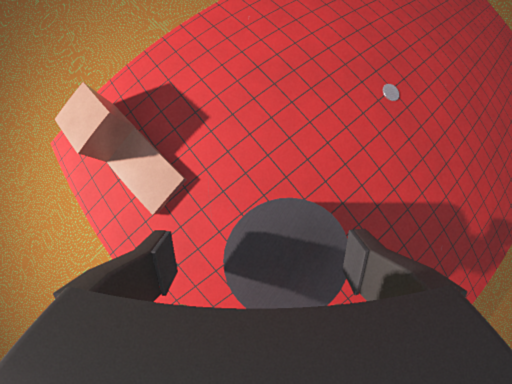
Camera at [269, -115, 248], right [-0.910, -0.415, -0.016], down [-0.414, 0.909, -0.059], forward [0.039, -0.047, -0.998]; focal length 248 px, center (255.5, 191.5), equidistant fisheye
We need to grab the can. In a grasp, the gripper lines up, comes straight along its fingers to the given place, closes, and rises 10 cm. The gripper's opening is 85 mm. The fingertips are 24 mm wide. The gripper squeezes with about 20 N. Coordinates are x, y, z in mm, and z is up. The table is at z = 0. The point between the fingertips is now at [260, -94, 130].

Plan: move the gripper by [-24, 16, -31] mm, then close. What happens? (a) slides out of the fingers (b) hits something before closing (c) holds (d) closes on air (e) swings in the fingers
c

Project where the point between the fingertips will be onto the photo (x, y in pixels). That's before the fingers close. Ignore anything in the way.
[284, 282]

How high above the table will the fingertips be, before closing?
98 mm

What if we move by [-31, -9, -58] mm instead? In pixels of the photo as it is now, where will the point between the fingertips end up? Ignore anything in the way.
[304, 244]

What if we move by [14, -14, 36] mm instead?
[239, 219]

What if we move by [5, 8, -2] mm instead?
[245, 262]

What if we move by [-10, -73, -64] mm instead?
[312, 154]
